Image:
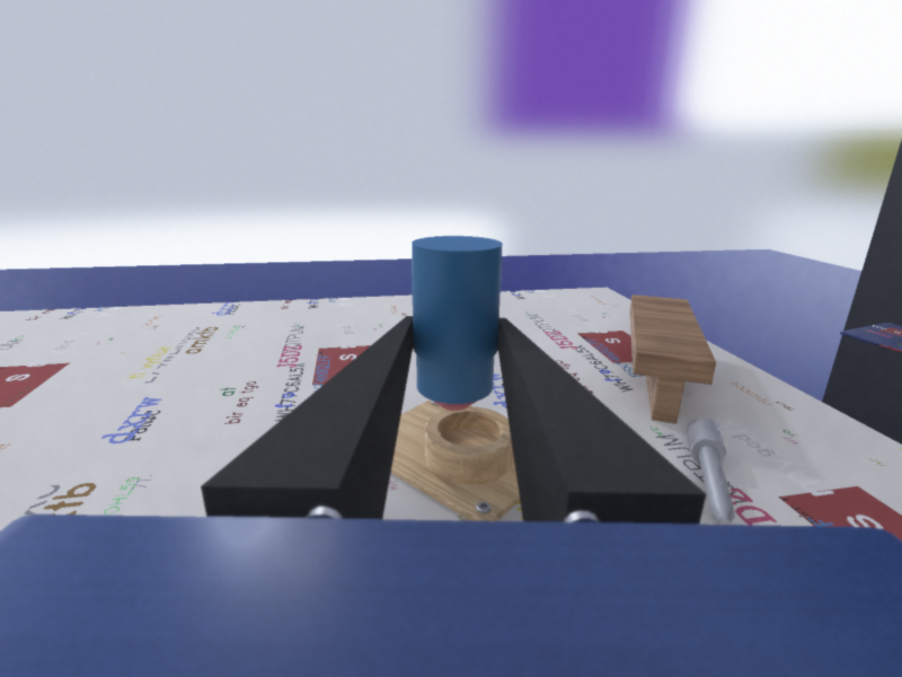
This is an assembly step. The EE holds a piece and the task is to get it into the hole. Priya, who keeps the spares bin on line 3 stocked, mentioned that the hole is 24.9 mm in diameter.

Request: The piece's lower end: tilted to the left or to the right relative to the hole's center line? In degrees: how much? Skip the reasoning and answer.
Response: 0 degrees
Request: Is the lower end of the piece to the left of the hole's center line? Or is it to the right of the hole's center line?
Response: Left
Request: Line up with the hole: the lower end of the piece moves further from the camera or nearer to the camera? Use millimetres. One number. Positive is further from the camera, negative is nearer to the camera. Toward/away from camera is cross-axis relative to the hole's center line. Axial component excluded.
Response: -2.4
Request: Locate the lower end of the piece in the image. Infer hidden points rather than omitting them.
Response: [454, 403]
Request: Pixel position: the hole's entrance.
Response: [470, 427]
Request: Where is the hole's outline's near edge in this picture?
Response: [470, 445]
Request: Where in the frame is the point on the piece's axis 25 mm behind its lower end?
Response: [455, 345]
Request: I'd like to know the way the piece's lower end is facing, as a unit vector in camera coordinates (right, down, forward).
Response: [-0.01, 0.94, 0.34]
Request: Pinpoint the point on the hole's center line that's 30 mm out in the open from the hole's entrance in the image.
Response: [471, 359]
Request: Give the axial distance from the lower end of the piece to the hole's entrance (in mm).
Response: 9.9
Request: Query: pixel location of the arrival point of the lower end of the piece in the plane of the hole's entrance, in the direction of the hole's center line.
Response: [454, 424]
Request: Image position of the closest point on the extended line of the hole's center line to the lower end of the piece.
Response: [470, 406]
